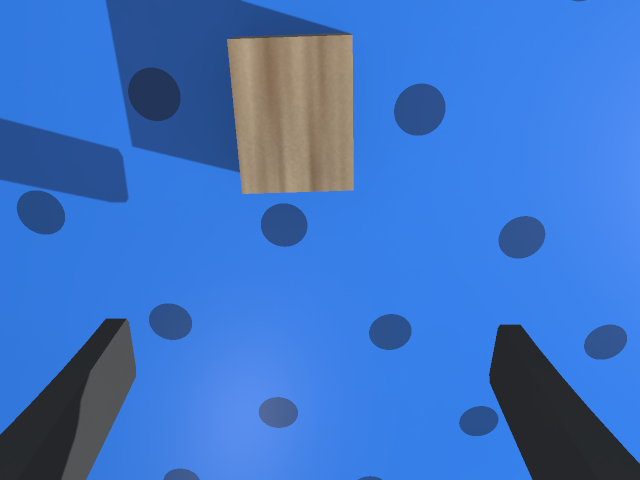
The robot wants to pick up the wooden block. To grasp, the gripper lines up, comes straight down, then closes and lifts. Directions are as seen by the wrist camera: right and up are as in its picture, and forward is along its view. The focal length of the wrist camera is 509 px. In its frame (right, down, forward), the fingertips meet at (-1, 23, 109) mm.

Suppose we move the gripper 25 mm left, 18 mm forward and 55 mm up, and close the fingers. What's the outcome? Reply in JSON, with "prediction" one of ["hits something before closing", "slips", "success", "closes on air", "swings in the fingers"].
{"prediction": "success"}

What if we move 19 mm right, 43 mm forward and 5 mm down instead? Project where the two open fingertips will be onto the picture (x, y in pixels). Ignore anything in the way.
(250, 331) and (508, 335)

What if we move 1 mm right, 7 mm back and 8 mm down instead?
(124, 395) and (509, 400)

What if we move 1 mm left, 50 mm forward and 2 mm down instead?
(188, 319) and (435, 323)

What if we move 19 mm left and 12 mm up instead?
(44, 291) and (405, 297)

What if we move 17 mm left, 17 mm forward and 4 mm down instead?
(91, 349) and (402, 354)
